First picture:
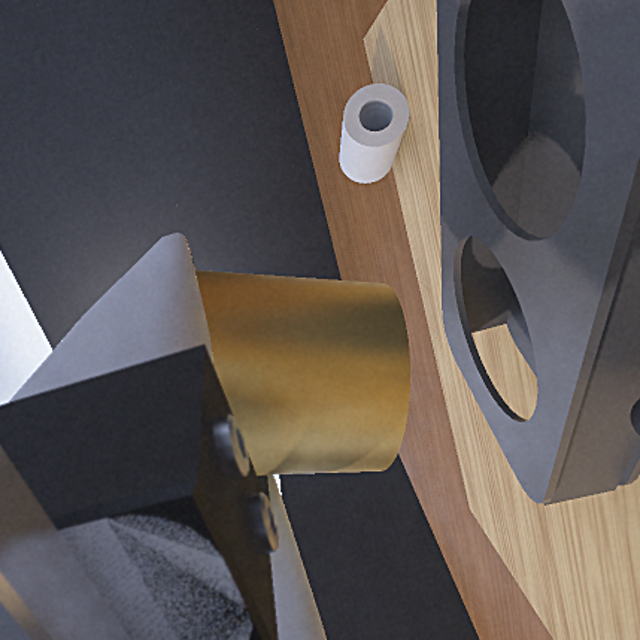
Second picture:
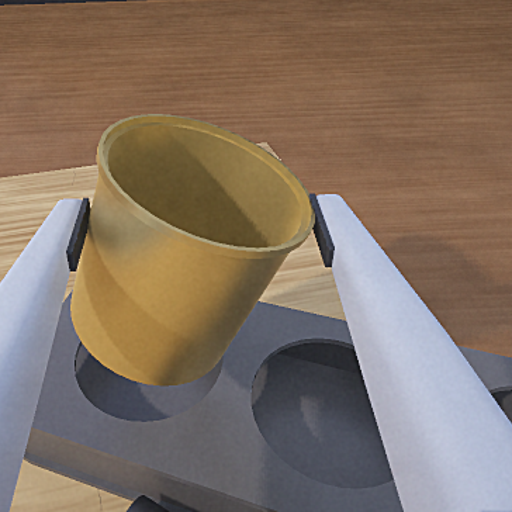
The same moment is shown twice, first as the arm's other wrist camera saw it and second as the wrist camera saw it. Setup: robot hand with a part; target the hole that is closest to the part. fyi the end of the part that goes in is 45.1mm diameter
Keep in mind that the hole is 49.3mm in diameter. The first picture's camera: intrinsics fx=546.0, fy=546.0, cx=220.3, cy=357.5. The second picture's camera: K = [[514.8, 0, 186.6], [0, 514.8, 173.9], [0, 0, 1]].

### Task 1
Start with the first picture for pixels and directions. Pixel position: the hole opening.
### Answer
(489, 329)
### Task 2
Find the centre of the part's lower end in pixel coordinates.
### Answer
(377, 376)
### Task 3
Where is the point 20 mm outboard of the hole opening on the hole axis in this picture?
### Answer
(411, 350)
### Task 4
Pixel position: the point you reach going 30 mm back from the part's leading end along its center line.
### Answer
(254, 374)
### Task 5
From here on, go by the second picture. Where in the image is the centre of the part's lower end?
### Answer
(151, 313)
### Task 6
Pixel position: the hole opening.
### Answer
(149, 353)
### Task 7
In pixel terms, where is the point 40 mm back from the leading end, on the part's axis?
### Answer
(197, 202)
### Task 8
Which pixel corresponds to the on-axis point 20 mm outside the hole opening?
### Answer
(145, 310)
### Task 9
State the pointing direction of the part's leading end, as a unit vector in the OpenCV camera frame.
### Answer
[-0.31, 0.81, 0.50]
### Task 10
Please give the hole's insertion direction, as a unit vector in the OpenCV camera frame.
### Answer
[0.03, 0.86, 0.52]
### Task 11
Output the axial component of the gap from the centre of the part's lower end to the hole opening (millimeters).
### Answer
31.6 mm
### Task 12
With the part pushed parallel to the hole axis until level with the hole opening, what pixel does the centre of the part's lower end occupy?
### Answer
(157, 386)
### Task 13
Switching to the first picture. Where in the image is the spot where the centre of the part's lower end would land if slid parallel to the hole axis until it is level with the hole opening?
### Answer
(511, 340)
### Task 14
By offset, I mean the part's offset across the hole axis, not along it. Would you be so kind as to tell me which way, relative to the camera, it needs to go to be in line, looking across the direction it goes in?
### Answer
Away from the camera
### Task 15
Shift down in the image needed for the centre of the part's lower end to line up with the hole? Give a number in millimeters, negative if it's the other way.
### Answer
-4.1
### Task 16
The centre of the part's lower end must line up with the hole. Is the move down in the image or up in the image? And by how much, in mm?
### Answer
Up, 4.1 mm
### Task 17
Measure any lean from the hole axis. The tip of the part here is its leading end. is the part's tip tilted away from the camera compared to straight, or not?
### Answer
yes
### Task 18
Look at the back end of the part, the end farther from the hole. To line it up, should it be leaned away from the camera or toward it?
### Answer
Away
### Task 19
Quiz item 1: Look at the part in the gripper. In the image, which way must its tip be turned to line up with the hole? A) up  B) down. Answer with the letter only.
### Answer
A
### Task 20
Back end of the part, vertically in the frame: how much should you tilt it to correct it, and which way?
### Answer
16.1°, down
